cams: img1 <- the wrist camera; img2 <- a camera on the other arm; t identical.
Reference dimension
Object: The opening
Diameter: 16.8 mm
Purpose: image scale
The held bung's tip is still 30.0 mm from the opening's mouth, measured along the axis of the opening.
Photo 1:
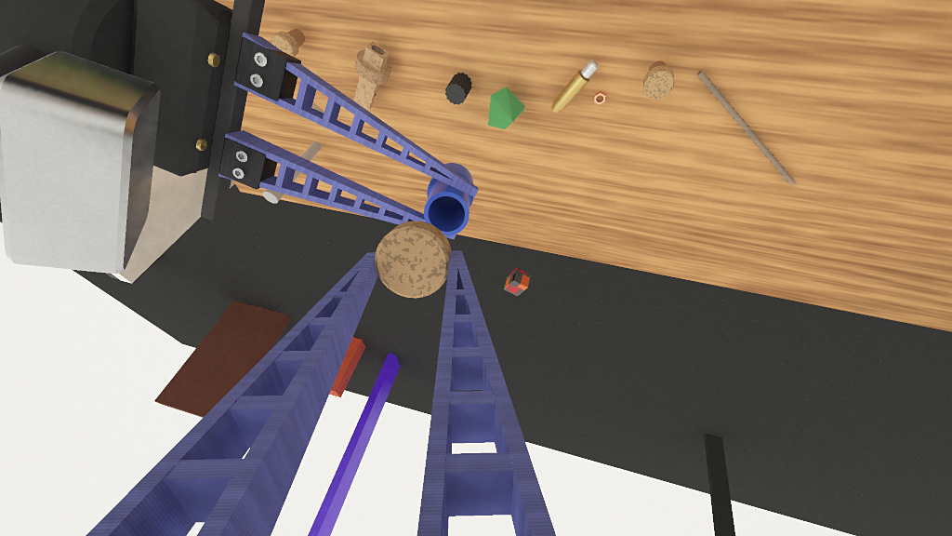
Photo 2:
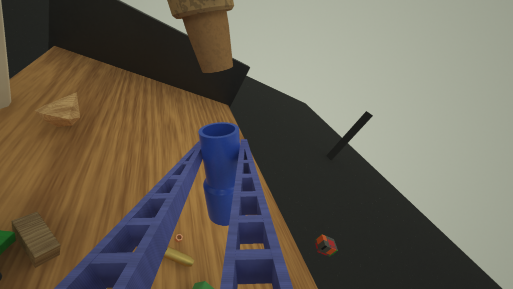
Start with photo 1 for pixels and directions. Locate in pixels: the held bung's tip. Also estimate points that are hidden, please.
(425, 241)

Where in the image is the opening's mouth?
(446, 214)

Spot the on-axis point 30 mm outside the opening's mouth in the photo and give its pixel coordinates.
(441, 238)

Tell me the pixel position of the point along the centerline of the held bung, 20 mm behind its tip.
(417, 254)

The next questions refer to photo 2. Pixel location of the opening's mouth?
(218, 129)

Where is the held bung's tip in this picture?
(217, 68)

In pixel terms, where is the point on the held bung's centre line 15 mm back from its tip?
(207, 27)

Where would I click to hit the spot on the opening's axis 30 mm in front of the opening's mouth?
(212, 67)

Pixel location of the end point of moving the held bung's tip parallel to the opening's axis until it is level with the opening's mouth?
(224, 133)

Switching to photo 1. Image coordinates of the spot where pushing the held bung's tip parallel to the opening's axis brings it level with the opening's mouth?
(433, 216)

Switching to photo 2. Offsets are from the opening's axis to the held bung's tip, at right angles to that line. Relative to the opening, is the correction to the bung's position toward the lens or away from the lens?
Away from the lens

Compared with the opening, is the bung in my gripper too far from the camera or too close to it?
It's too close to the camera.

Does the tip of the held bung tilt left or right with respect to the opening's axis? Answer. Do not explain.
Right

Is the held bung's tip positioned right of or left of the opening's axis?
Right

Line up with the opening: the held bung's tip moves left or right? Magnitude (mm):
2.4 mm left

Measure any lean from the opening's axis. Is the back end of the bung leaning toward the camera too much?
Yes

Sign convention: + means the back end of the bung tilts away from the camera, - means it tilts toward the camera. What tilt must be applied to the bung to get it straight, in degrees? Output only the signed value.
+3.5

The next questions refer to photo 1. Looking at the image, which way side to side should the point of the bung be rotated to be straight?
Left
